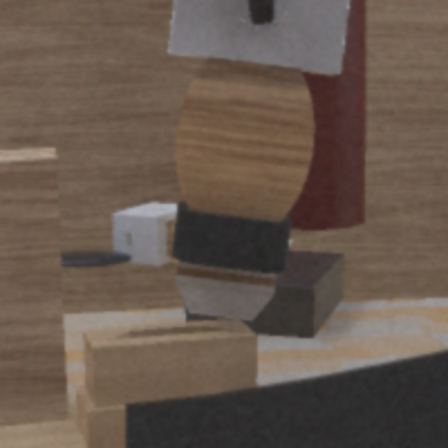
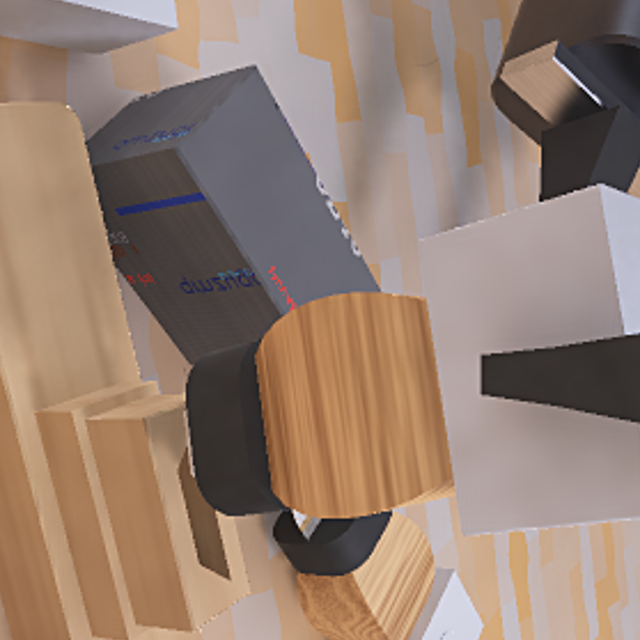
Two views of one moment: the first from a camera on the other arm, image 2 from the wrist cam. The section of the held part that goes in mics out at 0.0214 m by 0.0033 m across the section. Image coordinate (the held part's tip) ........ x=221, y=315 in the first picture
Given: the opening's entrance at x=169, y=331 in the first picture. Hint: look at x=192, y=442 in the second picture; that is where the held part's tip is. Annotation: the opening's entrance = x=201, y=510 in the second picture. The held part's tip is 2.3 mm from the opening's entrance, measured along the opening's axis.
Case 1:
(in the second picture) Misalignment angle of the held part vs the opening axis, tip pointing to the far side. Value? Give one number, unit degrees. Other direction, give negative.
3
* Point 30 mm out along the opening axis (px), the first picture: x=166, y=193
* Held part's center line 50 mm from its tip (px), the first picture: x=249, y=86
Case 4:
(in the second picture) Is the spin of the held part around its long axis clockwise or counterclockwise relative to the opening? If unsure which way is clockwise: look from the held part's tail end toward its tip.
Clockwise
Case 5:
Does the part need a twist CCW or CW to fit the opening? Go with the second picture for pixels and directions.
It needs a 15° twist CCW.
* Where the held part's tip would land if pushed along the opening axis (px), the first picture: x=221, y=326
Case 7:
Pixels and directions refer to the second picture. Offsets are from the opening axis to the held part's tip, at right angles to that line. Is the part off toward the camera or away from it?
toward
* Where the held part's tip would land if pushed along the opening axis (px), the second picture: x=181, y=442
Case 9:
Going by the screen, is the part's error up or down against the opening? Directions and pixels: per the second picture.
The error is up on the screen.
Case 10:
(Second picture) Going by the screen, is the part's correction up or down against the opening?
The correction is down on the screen.
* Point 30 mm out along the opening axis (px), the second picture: x=351, y=517
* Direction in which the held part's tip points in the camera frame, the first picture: [-0.11, 0.95, 0.29]
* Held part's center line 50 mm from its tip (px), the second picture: x=456, y=390
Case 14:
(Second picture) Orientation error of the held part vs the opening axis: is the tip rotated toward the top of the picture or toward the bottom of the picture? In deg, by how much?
Down, 7 degrees
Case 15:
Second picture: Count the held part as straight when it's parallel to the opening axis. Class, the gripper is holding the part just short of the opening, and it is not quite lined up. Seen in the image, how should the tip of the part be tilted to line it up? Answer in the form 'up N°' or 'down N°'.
up 7°
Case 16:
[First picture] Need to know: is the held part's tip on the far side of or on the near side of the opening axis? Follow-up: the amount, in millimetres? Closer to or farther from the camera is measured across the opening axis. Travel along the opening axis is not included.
Far side, 4 mm
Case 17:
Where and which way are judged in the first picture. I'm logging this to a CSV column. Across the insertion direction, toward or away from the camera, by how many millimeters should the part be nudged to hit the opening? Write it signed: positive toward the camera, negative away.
4
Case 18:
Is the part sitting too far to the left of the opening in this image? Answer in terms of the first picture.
No
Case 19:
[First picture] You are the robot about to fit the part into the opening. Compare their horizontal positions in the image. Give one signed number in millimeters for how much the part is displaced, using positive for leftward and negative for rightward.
-11 mm
